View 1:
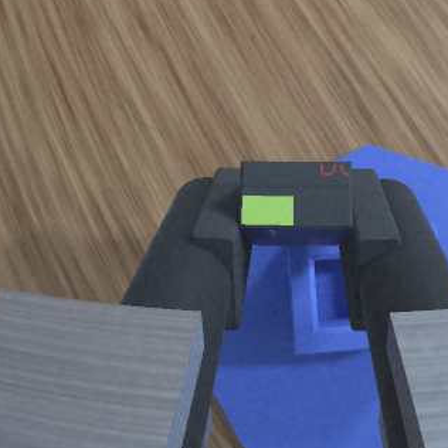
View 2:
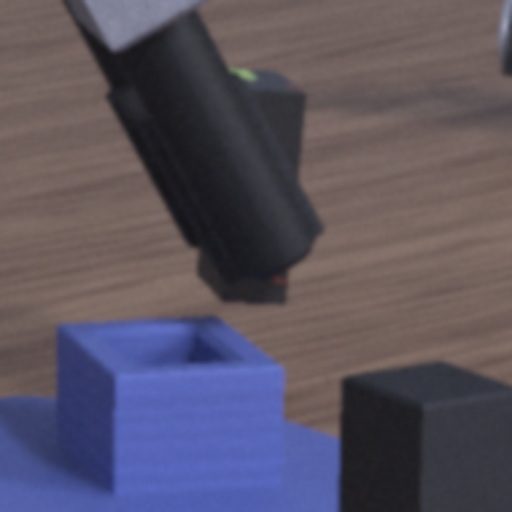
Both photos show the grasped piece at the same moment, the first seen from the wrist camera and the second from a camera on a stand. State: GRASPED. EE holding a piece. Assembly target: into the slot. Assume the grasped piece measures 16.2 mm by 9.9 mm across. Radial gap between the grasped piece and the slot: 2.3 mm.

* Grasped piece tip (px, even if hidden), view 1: (295, 222)
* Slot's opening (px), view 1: (367, 290)
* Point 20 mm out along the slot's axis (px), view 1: (381, 299)
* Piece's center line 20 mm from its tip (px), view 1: (295, 207)
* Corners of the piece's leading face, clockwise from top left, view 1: (257, 199), (333, 200), (334, 244), (257, 243)
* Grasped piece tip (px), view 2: (240, 291)
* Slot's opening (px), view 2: (167, 344)
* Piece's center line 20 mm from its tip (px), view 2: (252, 163)
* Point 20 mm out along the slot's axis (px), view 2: (169, 214)
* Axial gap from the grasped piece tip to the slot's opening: 4.0 mm
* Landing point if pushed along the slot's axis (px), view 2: (239, 316)
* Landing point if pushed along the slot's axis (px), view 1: (295, 222)
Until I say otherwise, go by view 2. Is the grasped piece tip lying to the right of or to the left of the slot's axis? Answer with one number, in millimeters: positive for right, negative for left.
10.6
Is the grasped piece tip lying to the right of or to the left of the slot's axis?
Right
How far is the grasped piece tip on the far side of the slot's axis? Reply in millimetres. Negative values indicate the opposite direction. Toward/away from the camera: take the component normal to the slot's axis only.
17.6
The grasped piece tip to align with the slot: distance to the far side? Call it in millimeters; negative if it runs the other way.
-17.6
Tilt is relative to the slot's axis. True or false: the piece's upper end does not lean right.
false
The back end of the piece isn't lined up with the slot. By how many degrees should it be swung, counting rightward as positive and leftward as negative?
-4°
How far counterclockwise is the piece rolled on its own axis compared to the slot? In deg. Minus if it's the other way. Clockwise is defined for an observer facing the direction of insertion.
-4
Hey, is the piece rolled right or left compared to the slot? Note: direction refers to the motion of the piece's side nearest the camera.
Left
